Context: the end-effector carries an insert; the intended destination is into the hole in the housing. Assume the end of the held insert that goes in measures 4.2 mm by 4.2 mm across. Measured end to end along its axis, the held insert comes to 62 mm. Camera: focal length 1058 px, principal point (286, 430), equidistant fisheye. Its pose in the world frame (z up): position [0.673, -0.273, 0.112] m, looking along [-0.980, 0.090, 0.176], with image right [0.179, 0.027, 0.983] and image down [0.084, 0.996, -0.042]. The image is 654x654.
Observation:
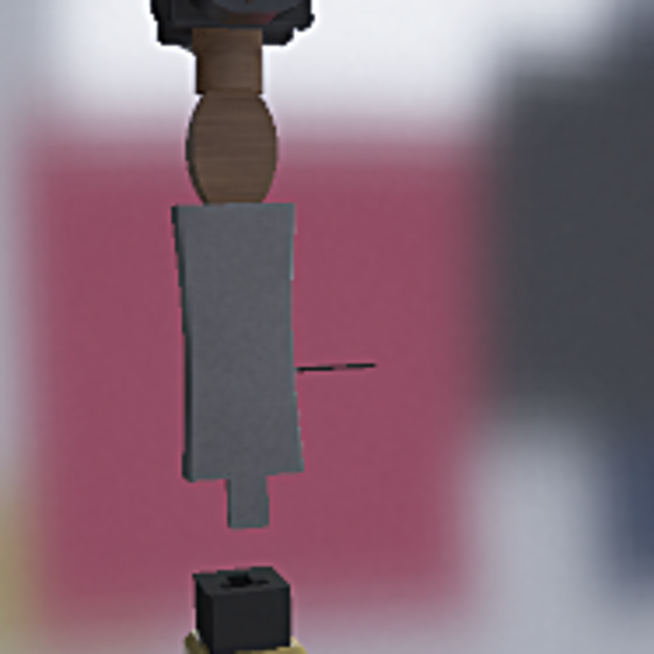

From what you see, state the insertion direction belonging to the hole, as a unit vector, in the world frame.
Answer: [-0.05, 1.00, 0.02]

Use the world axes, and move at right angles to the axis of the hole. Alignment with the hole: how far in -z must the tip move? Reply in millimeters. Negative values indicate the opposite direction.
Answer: 1.0

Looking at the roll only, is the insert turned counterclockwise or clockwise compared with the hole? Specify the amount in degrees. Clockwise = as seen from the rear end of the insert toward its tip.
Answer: Can't tell exactly from this view: probably between 10.0° clockwise and 32.0° counterclockwise. A closer look or another angle would help.

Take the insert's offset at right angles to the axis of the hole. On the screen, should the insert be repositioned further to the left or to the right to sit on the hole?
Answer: It should be repositioned further to the left.

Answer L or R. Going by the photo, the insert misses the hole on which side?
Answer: R

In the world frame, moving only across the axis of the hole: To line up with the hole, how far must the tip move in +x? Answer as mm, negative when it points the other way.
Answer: 1.9

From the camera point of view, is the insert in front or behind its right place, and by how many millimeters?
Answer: Behind, 2.0 mm

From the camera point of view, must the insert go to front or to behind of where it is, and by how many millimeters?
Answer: To front, 2.0 mm

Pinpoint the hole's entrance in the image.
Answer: (240, 580)

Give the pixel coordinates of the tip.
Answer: (245, 524)

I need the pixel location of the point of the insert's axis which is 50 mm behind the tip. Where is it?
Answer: (228, 47)

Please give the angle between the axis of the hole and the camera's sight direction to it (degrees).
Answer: 73.7°

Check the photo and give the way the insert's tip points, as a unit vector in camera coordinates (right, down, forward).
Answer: [0.03, 0.99, 0.14]

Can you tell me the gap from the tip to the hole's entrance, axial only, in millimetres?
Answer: 5.5 mm

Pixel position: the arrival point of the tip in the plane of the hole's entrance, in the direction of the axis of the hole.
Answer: (247, 574)
